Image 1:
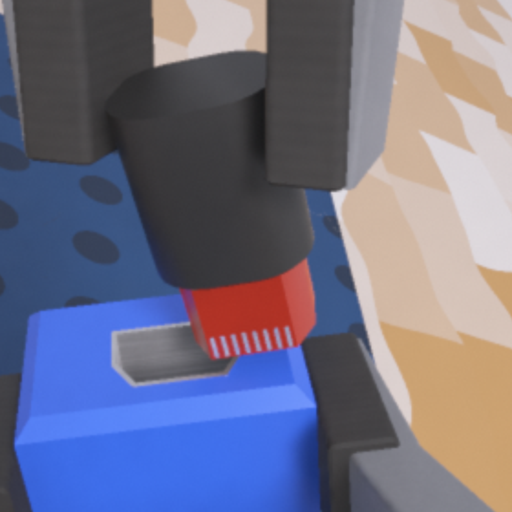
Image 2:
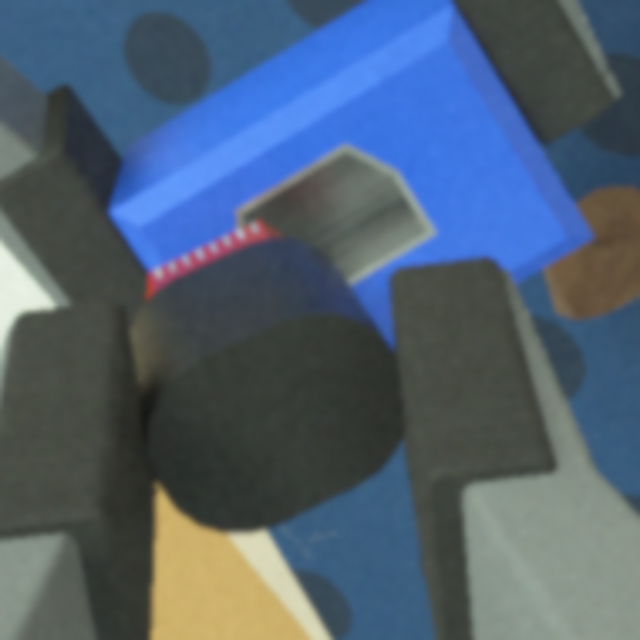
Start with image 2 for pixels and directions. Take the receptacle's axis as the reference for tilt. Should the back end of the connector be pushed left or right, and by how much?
Left, 7°

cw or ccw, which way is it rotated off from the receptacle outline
cw

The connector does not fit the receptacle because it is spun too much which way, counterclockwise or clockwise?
clockwise

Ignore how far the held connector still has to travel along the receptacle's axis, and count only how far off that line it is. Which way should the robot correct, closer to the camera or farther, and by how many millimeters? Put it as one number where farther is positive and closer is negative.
-5.6 mm

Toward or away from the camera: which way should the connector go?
Toward the camera

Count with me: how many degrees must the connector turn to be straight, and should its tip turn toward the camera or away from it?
4 degrees, toward the camera.

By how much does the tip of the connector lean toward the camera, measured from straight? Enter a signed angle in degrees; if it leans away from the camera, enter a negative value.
-4°

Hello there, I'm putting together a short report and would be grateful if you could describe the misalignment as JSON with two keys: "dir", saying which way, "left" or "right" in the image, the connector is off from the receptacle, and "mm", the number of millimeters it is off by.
{"dir": "left", "mm": 9.9}

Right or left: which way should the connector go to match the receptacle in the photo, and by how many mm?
Right, 9.9 mm

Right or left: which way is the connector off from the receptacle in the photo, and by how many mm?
Left, 9.9 mm
